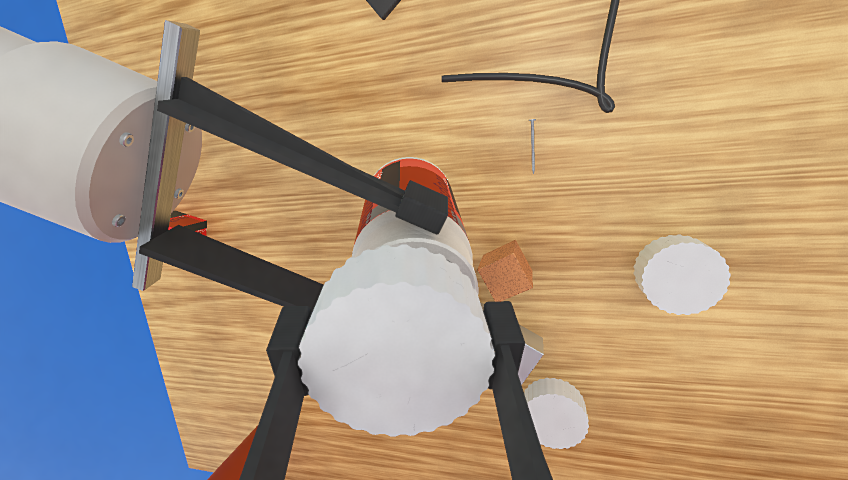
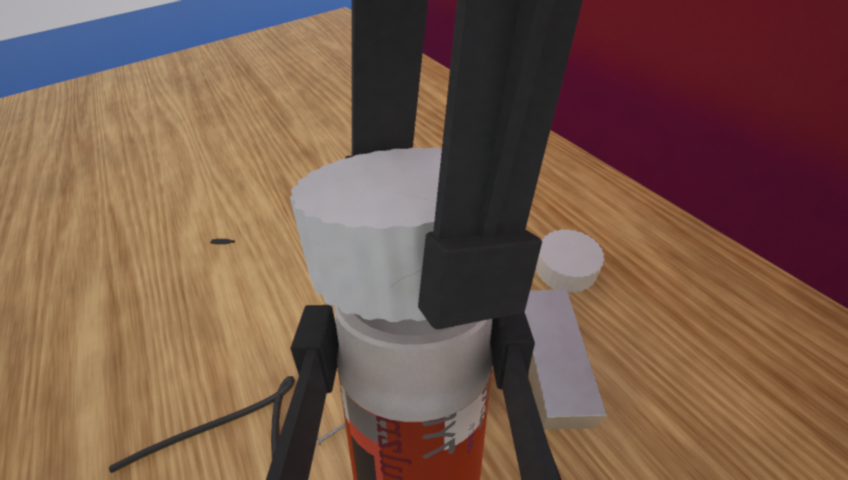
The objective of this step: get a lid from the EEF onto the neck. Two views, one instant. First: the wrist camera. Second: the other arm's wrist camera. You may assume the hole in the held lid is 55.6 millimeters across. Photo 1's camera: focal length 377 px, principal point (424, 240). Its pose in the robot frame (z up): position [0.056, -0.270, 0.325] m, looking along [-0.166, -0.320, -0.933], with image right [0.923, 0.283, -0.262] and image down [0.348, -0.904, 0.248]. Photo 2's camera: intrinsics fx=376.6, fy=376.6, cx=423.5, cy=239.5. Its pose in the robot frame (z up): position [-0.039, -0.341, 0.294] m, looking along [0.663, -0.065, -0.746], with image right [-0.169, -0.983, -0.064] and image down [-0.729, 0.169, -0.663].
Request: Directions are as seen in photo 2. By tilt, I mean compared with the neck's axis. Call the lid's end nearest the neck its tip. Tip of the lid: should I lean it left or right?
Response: Left.
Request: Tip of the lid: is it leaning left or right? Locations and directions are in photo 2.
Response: Right.
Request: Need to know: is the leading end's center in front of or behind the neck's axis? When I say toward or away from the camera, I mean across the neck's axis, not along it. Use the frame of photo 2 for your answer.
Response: In front
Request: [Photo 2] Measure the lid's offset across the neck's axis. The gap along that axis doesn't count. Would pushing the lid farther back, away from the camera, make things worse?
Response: No
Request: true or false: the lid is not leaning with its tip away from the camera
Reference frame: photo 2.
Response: false
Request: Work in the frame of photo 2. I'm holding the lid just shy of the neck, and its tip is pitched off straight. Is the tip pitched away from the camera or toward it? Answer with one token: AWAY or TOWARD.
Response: AWAY
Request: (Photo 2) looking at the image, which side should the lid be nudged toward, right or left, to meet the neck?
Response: right
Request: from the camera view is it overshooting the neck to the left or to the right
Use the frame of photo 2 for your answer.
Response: to the left
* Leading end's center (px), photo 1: (399, 318)
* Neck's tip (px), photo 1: (413, 297)
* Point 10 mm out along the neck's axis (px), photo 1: (414, 312)
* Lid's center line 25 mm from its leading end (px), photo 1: (397, 366)
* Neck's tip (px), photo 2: (414, 292)
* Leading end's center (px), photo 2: (409, 255)
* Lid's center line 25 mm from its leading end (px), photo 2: (402, 179)
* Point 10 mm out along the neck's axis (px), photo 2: (413, 267)
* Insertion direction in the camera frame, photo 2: [0.00, 0.89, 0.45]
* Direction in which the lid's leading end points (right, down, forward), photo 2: [0.06, 0.87, 0.49]
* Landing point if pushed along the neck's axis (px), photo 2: (410, 303)
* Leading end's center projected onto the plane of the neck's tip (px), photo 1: (399, 290)
